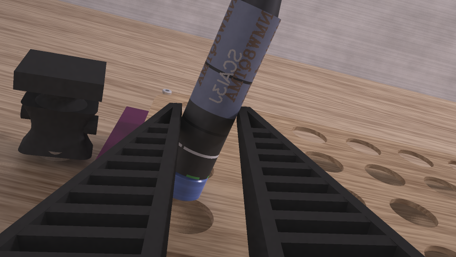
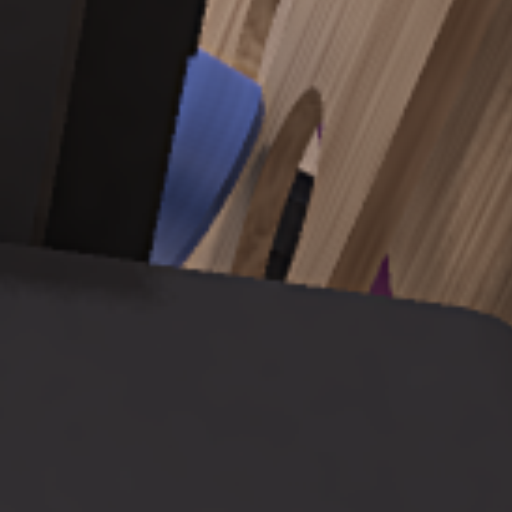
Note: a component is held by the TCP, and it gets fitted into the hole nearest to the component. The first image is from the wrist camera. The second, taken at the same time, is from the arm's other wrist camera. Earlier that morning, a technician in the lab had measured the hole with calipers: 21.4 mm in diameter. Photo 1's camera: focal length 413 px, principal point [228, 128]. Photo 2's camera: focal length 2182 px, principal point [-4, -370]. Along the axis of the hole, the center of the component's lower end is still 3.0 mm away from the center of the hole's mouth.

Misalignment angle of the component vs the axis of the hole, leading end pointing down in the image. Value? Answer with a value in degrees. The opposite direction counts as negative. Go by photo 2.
12
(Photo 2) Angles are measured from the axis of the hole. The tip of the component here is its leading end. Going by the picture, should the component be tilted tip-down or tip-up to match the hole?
tip-up
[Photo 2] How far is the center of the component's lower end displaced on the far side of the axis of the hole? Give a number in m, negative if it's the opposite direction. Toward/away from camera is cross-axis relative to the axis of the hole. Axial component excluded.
0.0101
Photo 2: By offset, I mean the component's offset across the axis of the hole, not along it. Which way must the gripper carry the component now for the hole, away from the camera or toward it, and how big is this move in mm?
Toward the camera, 10.1 mm.
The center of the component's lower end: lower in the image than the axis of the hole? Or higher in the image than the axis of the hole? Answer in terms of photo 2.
higher
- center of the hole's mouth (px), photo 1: [183, 213]
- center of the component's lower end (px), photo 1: [176, 189]
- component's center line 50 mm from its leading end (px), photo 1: [233, 60]
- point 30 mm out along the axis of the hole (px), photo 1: [202, 134]
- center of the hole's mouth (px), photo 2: [270, 229]
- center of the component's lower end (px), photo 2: [215, 186]
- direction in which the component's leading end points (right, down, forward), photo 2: [0.86, 0.51, -0.05]
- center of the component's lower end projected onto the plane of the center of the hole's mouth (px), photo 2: [252, 199]
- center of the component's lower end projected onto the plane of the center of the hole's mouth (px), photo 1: [175, 196]
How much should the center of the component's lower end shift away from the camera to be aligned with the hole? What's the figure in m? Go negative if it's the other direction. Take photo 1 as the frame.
-0.0094
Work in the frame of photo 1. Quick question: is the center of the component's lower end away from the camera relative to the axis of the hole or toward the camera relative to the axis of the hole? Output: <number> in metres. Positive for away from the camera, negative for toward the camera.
0.0094
